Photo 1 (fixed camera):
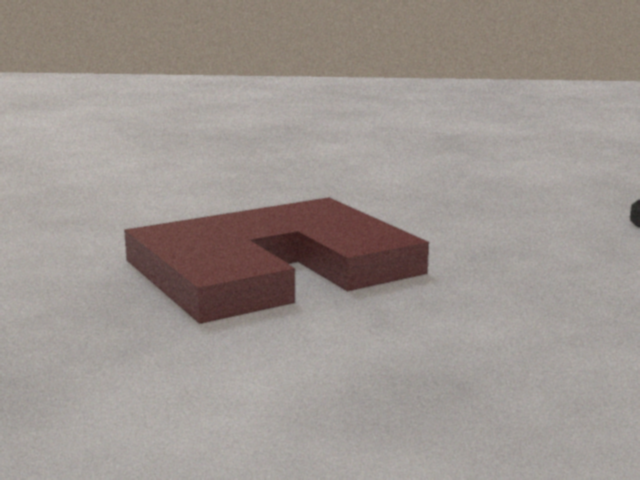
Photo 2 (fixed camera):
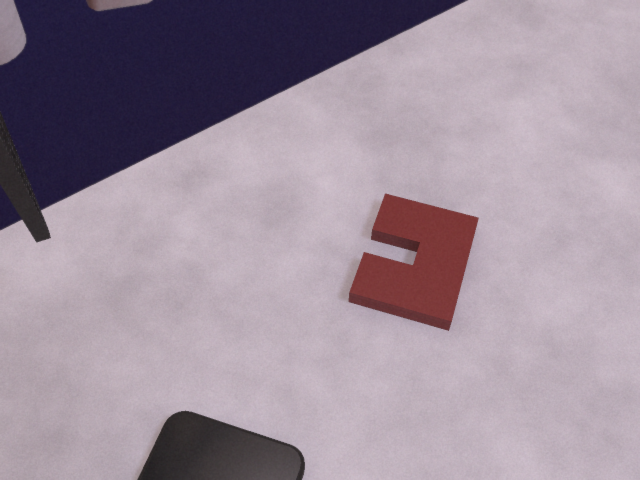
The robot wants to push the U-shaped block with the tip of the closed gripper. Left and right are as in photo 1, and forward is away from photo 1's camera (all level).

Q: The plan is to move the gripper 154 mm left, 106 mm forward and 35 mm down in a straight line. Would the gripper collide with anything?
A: No.
